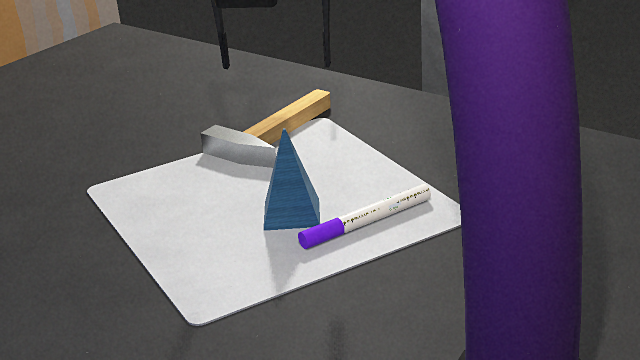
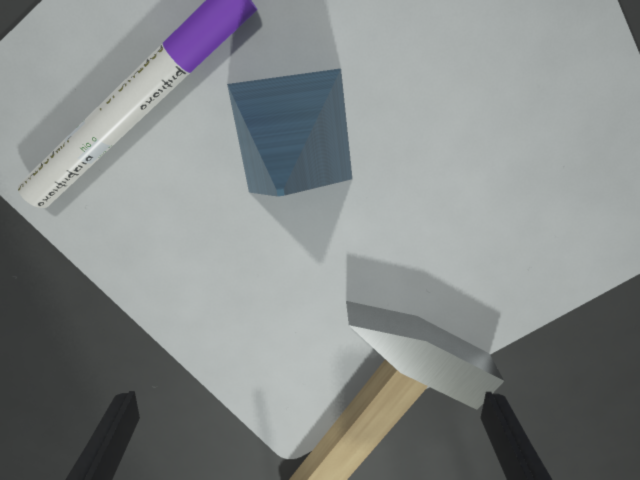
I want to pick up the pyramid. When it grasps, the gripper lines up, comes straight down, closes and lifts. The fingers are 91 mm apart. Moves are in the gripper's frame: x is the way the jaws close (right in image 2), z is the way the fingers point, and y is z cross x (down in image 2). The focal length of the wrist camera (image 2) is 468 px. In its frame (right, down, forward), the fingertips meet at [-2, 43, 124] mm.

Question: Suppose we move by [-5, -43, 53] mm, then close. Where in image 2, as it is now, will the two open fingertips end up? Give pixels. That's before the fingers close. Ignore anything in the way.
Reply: [158, 184] and [435, 187]

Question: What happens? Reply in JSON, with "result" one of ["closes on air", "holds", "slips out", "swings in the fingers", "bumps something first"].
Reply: {"result": "holds"}
